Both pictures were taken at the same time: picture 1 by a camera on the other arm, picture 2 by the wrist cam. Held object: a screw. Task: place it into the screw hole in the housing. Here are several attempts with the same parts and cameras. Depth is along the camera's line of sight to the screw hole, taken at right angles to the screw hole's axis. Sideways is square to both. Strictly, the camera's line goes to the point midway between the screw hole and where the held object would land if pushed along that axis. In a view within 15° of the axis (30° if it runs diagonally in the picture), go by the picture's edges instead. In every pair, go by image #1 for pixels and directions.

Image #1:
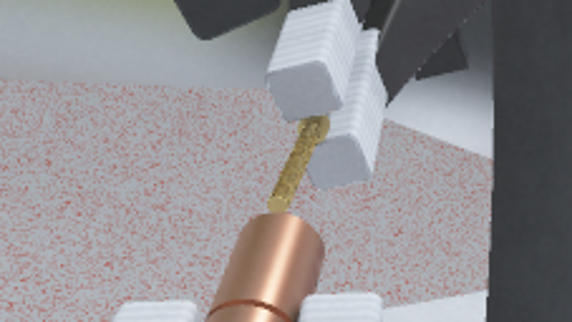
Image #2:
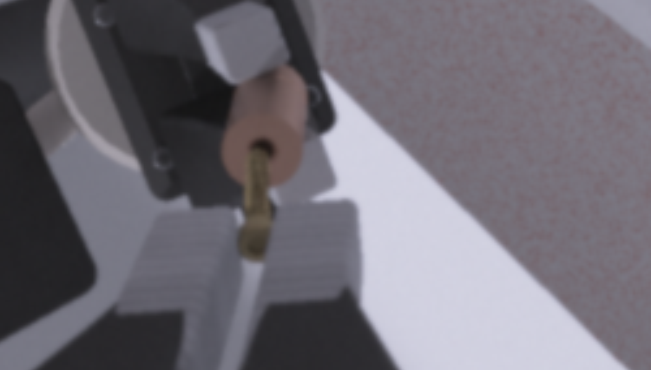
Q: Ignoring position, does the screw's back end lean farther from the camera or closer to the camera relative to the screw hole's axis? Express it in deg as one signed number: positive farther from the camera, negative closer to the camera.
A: 3

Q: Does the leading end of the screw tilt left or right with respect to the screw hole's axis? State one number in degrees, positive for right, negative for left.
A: -3

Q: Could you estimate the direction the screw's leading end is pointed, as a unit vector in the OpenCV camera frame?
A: [-0.11, 0.43, -0.90]

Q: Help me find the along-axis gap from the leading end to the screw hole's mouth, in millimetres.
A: 10.4 mm

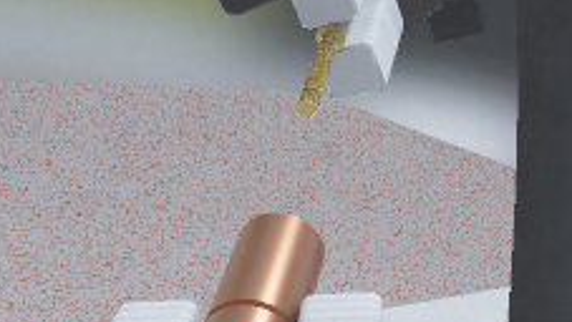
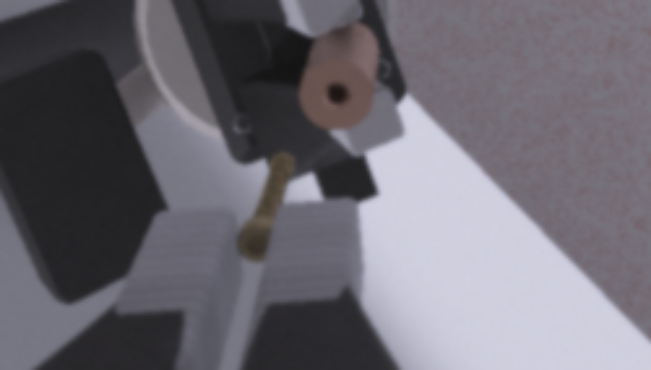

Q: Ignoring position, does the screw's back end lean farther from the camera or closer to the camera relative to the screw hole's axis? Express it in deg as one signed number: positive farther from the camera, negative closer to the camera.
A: 0

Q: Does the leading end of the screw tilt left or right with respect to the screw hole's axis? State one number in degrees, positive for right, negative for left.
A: 1

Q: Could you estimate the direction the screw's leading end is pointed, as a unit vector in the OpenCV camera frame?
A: [-0.07, 0.49, -0.87]

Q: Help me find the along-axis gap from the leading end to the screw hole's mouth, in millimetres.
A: 25.5 mm

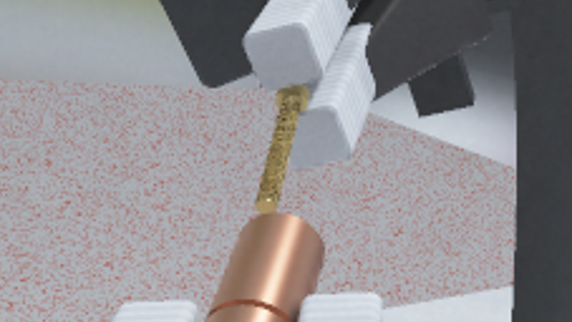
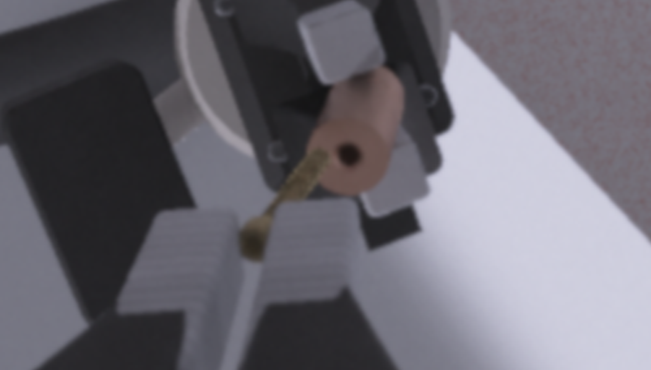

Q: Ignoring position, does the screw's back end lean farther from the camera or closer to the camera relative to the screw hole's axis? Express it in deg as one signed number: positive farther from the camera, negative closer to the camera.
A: -7

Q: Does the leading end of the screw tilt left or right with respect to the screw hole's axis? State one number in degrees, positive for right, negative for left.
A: 5

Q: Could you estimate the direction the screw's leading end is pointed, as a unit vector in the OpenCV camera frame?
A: [-0.04, 0.61, -0.79]

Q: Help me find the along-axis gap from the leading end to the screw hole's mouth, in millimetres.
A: 6.0 mm

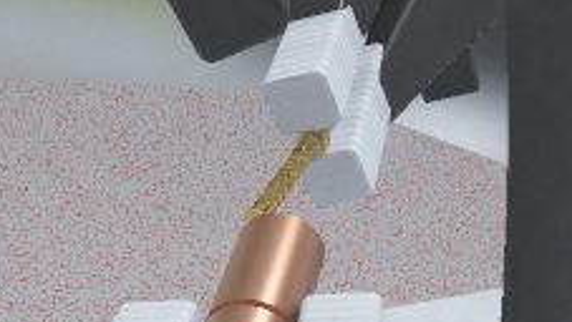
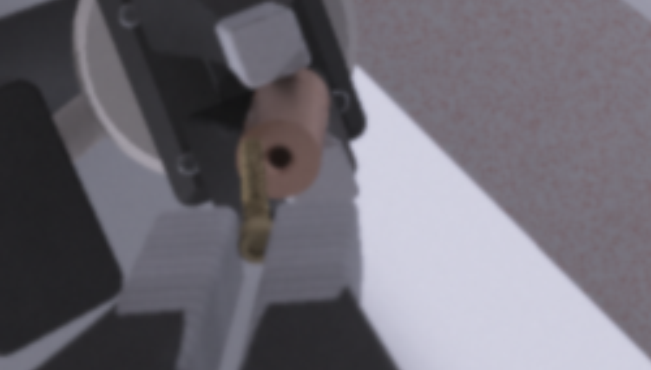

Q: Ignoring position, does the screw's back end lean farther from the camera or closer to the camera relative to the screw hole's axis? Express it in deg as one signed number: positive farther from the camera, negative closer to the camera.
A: 2

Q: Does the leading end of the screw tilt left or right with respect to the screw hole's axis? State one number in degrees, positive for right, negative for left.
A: -9

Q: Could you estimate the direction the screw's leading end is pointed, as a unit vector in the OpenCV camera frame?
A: [-0.21, 0.40, -0.89]

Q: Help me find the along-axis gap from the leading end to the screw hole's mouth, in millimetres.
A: 3.0 mm

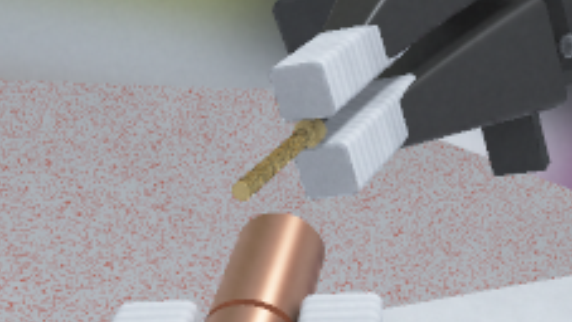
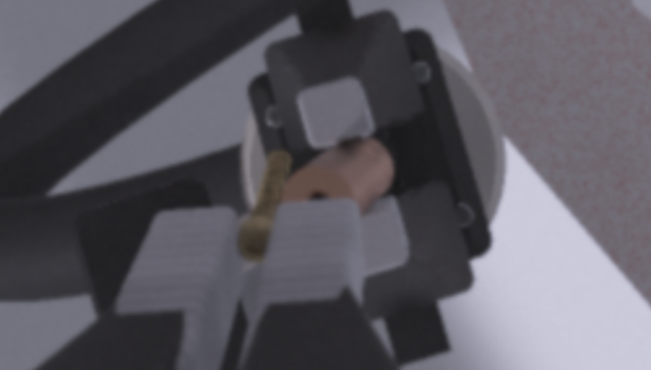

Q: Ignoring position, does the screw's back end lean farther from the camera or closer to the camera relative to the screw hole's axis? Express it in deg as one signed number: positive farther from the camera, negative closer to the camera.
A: 3

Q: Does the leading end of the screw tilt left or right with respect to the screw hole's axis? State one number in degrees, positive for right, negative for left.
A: -16

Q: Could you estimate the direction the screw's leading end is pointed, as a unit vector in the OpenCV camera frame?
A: [-0.31, 0.33, -0.89]

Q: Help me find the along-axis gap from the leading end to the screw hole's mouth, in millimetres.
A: 16.1 mm

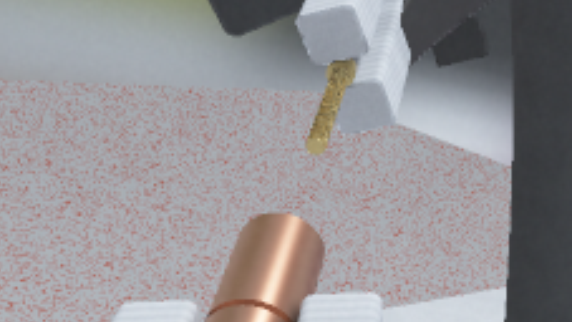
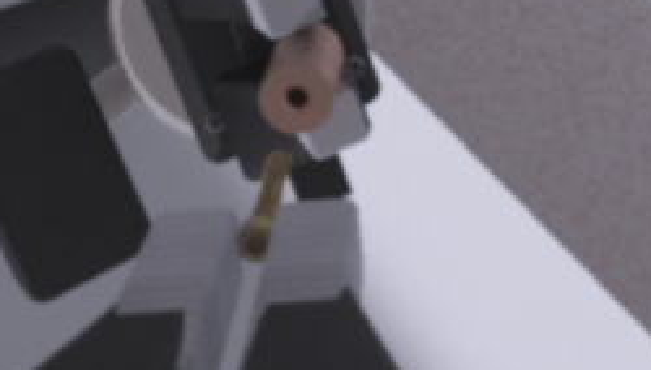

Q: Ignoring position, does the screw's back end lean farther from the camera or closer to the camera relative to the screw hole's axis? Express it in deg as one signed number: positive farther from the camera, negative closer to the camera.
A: 0

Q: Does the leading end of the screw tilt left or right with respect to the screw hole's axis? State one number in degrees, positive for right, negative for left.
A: 0

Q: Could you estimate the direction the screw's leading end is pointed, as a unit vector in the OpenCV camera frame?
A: [-0.08, 0.48, -0.87]

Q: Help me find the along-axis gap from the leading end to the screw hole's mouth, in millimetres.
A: 23.4 mm
